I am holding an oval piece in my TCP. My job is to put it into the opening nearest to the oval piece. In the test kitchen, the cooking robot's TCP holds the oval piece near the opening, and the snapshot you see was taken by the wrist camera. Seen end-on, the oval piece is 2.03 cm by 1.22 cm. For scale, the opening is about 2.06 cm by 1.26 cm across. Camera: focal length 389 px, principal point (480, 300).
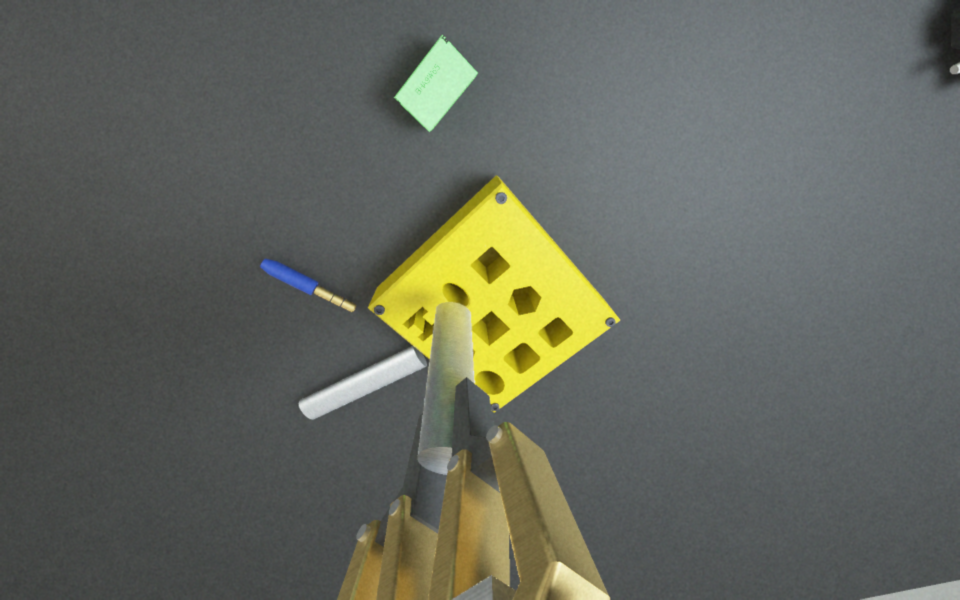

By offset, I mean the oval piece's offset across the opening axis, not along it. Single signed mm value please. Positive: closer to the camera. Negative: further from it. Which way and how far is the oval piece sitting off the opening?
2.3
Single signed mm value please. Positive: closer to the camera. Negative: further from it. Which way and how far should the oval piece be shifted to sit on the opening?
-2.3
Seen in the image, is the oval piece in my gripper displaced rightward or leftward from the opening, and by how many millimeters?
Leftward, 1.2 mm
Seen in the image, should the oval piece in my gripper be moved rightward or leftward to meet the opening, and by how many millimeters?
Rightward, 1.2 mm
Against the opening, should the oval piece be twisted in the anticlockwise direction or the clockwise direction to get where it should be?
clockwise
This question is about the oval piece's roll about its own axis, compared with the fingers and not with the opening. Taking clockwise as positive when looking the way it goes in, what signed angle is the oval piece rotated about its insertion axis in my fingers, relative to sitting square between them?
-30°
